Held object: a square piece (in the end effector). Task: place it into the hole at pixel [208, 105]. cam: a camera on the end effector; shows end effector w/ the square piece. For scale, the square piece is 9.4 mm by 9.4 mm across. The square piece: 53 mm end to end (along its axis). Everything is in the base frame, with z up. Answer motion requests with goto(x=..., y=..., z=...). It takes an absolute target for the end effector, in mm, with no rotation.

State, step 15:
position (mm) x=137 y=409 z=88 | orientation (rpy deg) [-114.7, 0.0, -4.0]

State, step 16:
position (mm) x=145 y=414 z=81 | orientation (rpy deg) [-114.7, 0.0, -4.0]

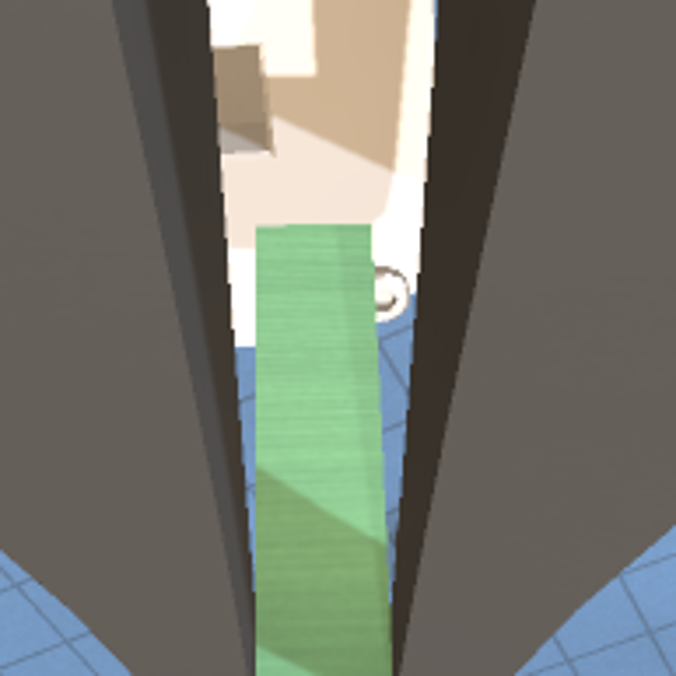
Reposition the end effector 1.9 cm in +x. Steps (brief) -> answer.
Now at x=145 y=414 z=81
Move by x=19 y=0 z=0
x: 145 + 19 = 164
y: 414 + 0 = 414
z: 81 + 0 = 81
So: goto(x=164, y=414, z=81)

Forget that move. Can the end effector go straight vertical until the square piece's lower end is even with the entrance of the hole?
goto(x=145, y=414, z=60)
